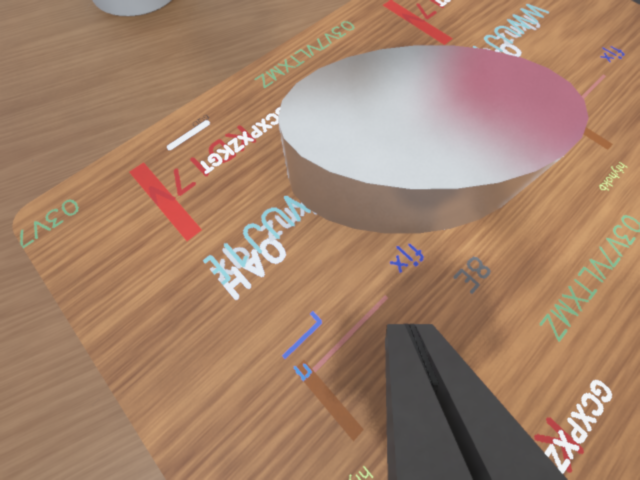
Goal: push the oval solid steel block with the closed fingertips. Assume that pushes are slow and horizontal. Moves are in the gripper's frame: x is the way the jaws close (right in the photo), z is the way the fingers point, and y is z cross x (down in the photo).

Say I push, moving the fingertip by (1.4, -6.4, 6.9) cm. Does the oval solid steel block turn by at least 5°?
No

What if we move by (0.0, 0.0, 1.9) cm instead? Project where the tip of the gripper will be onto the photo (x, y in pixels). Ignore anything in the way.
(397, 299)

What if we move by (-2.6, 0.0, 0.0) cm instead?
(342, 329)
